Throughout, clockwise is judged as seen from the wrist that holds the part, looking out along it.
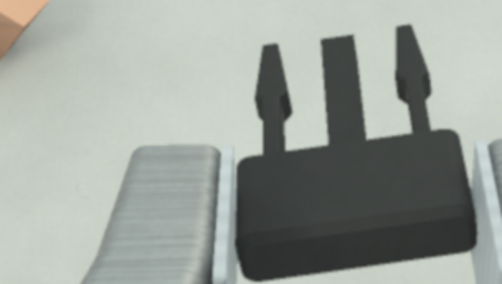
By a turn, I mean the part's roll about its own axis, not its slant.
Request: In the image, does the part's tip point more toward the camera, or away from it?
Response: Away
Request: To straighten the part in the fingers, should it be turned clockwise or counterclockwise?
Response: Clockwise
